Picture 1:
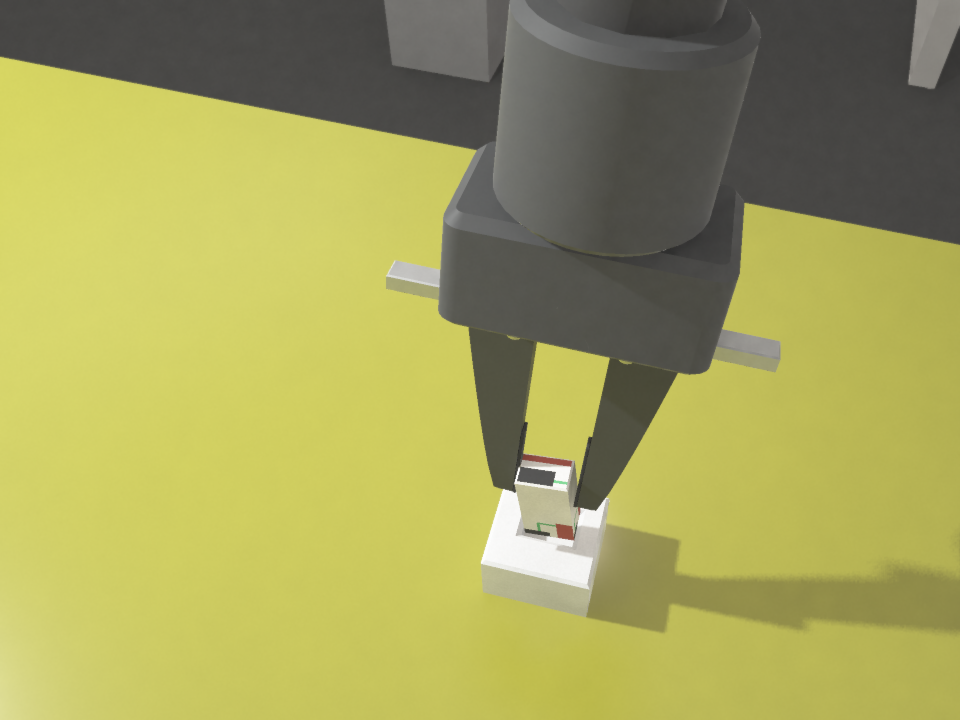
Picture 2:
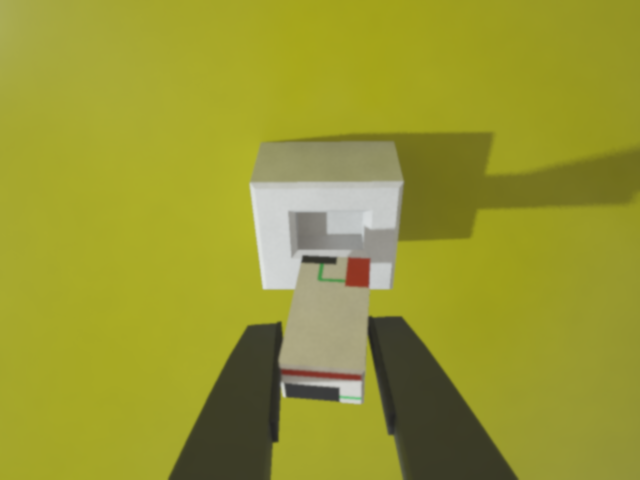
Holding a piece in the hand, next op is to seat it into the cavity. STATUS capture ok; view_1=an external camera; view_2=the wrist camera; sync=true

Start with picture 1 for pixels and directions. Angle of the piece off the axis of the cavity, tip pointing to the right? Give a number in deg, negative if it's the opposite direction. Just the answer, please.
5.9
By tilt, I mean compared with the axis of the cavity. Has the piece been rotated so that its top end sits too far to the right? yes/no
no
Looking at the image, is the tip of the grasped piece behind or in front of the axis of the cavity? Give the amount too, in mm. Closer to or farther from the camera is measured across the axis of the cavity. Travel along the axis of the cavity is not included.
in front, 5.6 mm
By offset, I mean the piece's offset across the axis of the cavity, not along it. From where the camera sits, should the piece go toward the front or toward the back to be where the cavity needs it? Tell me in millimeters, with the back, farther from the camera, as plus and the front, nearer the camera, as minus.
+5.6 mm
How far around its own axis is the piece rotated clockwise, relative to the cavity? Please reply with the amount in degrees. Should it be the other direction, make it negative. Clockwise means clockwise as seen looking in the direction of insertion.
-1.1
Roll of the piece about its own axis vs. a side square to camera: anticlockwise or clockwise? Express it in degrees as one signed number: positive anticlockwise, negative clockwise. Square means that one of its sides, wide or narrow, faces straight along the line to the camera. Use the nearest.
-20.1
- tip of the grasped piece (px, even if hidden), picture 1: (553, 522)
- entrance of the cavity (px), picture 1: (550, 523)
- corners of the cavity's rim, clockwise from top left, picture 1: (529, 502), (579, 513), (572, 544), (521, 532)
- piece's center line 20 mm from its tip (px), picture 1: (548, 497)
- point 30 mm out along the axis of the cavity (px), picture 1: (552, 484)
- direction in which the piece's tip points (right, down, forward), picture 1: [0.14, 0.62, 0.77]
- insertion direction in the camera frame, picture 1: [0.03, 0.63, 0.78]
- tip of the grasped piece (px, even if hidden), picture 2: (336, 271)
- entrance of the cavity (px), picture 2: (330, 235)
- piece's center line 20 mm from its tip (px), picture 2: (330, 323)
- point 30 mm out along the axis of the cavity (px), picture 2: (329, 305)
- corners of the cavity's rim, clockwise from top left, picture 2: (294, 215), (365, 215), (363, 253), (297, 254)
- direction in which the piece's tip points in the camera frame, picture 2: [0.12, -0.63, 0.77]
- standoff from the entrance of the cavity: 10.7 mm
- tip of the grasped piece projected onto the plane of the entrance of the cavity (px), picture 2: (336, 249)
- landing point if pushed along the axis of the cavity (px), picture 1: (552, 535)
